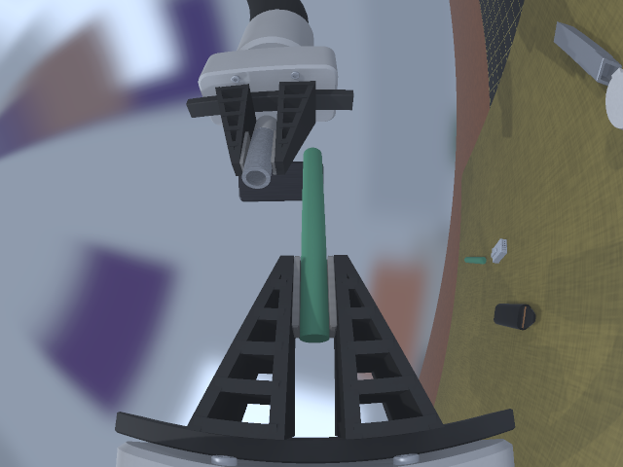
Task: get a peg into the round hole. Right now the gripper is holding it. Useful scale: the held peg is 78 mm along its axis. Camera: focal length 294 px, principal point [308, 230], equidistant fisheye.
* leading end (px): [312, 155]
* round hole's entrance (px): [256, 178]
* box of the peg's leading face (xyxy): [303, 147, 321, 162]
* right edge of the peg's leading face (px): [321, 156]
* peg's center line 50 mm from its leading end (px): [313, 252]
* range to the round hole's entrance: 13.8 cm
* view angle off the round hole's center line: 43°
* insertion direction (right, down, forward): [0.01, -0.79, 0.62]
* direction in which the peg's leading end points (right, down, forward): [0.00, -0.78, 0.62]
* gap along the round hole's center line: 0.5 mm
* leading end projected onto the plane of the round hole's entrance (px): [312, 154]
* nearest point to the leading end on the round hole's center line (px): [255, 179]
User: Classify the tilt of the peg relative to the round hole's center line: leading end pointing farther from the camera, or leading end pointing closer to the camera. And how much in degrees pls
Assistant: farther, 1°
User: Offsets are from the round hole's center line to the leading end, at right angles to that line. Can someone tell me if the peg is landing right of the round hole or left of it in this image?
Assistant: It's landing right of it.
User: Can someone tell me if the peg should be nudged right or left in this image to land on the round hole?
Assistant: It should be nudged left.
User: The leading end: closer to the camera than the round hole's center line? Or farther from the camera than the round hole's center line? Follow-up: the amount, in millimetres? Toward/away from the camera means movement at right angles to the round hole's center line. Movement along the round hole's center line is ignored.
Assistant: closer, 17.2 mm
